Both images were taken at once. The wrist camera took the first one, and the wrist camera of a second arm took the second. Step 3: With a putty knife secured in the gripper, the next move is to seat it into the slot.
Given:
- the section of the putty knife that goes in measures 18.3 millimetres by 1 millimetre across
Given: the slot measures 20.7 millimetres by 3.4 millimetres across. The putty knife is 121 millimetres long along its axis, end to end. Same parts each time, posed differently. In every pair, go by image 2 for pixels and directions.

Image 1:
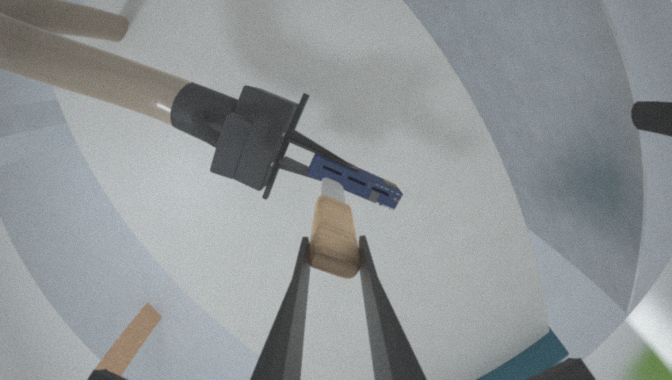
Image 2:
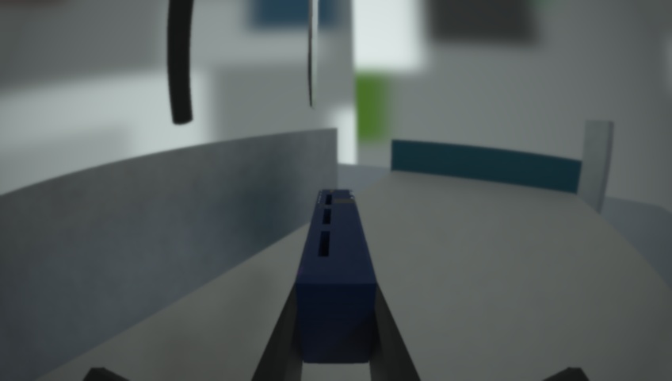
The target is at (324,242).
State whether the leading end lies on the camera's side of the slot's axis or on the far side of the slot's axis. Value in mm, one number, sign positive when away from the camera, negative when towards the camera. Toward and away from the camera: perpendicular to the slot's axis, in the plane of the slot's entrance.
-1.1

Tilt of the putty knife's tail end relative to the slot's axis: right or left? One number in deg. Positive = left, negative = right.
0

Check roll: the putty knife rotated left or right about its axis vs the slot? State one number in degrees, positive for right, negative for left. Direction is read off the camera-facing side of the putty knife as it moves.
0

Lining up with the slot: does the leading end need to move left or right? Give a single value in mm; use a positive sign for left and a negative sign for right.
-3.1

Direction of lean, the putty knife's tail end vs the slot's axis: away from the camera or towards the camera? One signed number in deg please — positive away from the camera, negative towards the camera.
0
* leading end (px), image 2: (312,108)

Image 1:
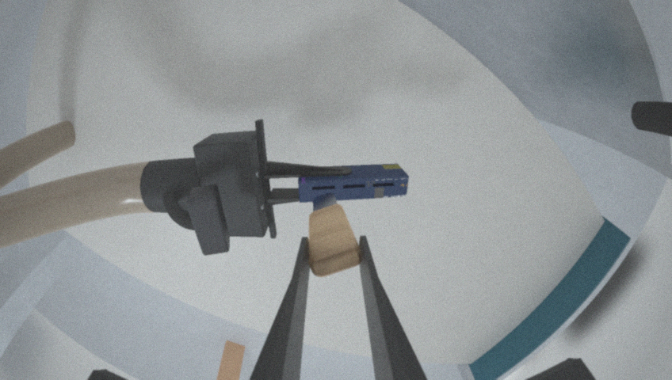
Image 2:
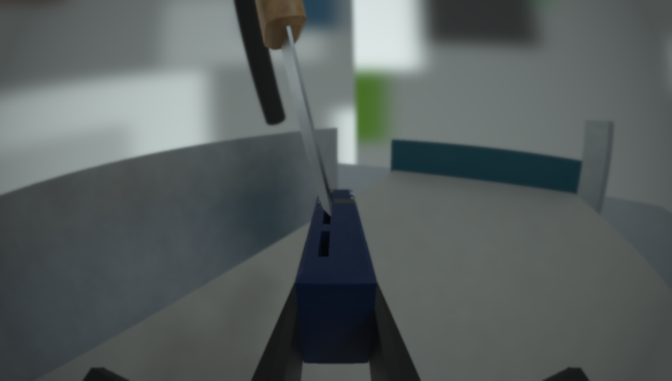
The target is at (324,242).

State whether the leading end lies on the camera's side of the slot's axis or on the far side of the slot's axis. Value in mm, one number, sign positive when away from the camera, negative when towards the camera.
-1.6

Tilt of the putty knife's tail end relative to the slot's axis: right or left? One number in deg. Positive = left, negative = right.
13

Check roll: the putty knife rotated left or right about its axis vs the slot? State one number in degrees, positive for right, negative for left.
16

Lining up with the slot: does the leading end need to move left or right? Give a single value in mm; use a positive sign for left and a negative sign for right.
1.2
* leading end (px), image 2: (327,212)

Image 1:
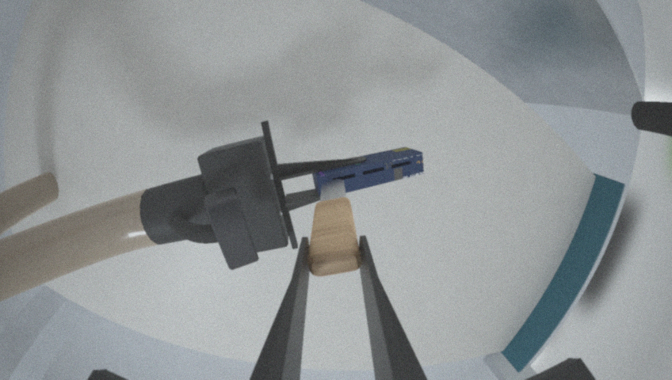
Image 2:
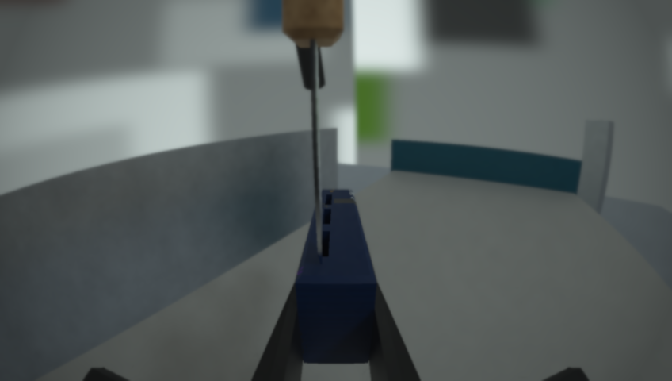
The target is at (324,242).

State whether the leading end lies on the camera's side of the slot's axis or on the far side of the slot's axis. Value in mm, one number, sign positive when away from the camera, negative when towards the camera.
-10.4

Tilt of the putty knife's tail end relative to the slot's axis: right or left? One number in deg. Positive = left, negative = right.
1

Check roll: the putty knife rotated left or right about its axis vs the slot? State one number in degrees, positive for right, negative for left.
2

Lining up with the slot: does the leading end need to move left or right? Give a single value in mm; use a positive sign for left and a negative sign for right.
-1.1

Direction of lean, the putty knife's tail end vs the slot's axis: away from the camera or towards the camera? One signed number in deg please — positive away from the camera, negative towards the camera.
-13
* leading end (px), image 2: (321,252)

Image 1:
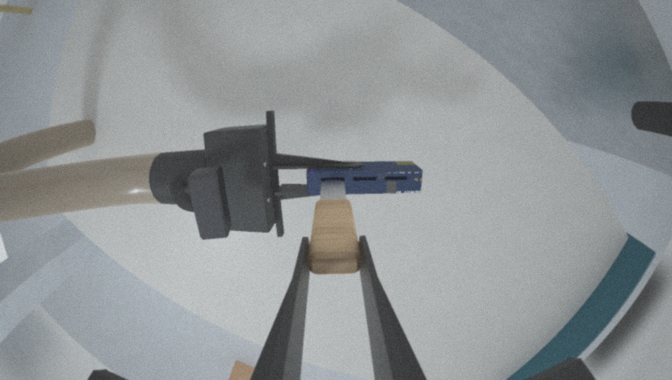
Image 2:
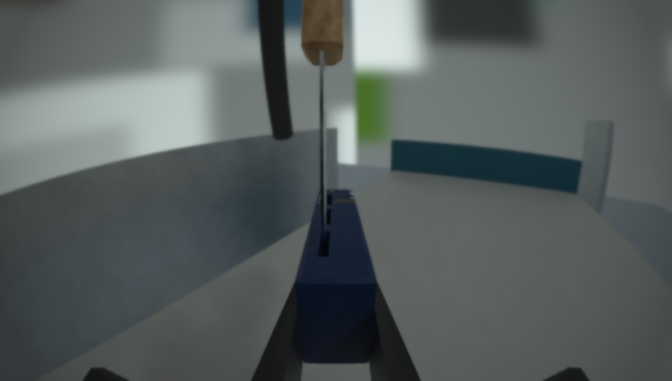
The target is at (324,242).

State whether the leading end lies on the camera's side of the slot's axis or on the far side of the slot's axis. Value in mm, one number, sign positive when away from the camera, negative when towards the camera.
0.0

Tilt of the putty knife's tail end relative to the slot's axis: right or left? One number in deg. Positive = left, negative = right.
0

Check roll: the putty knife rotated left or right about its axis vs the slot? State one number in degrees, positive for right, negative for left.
0

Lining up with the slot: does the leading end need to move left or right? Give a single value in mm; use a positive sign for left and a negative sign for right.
0.0

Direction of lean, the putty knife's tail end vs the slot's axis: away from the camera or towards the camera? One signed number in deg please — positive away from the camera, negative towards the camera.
0
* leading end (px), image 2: (324,234)
